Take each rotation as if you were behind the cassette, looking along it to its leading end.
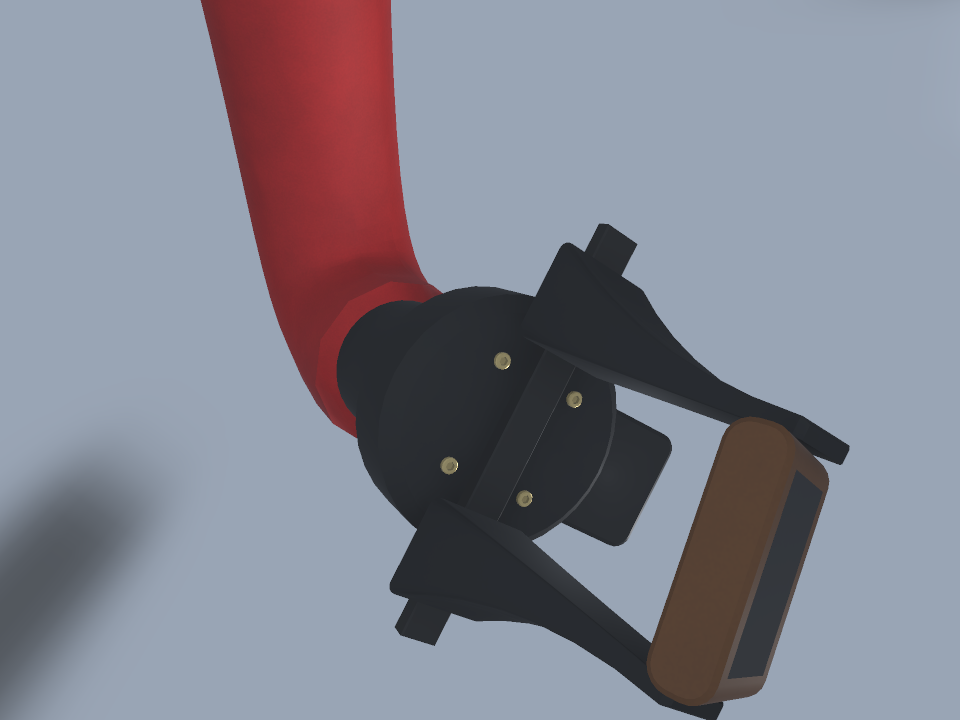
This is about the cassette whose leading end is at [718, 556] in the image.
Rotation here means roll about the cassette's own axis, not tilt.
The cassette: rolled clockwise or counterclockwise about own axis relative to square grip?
Clockwise
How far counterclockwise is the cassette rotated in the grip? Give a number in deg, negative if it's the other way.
-8
